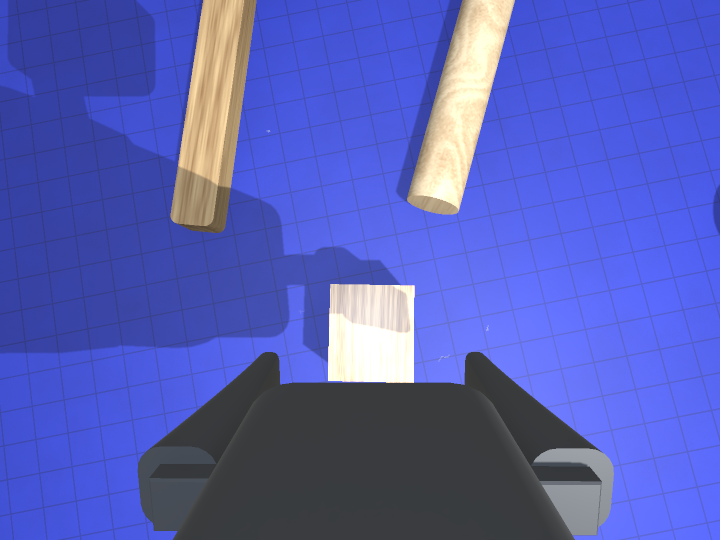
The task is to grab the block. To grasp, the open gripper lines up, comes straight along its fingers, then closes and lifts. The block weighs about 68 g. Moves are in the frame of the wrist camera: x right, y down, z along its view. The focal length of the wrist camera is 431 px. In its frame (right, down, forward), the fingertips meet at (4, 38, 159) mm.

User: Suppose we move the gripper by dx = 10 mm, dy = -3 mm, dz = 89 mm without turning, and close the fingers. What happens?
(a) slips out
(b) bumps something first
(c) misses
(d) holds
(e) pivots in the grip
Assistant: d

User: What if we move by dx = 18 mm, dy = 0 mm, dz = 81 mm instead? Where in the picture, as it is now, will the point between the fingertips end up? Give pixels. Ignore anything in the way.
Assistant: (399, 339)

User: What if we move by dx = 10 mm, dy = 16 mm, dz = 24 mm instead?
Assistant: (393, 398)

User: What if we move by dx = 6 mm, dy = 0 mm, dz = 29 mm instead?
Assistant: (383, 358)

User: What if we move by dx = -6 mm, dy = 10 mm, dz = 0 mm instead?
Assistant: (355, 402)
